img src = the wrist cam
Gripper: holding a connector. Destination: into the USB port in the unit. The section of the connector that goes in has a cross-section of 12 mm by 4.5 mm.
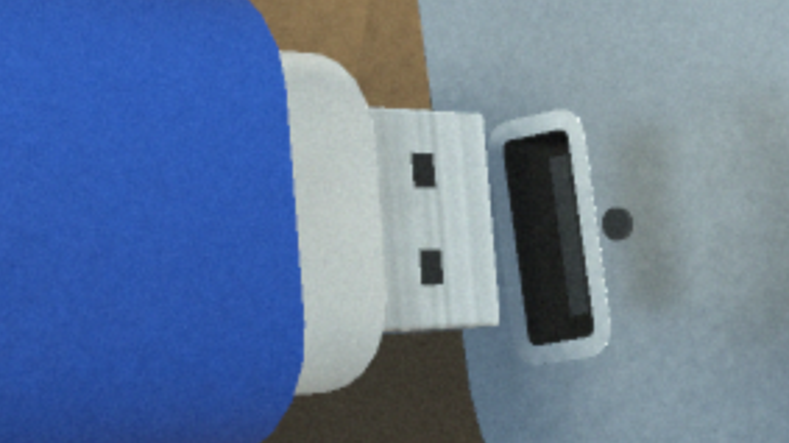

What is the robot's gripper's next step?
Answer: Turn the connector 3° anticlockwise, as seen from its back end. Shift the connector 0.0010 m toward the bottom of the picture and 0.0008 m further from the camera. Then guide it straight in.
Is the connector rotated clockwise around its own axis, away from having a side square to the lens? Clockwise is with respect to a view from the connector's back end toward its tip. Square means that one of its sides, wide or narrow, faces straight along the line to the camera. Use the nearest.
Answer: No
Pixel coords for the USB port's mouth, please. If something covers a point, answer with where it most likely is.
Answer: (548, 237)
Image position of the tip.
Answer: (462, 222)
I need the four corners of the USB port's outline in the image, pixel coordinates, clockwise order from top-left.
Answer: (501, 141), (567, 127), (596, 336), (529, 347)
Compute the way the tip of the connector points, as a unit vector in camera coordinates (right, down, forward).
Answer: [0.44, 0.00, 0.90]
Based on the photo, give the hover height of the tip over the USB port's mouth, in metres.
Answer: 0.0086
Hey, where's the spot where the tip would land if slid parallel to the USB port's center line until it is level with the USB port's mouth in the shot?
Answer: (558, 220)
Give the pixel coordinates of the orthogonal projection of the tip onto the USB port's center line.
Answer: (452, 241)
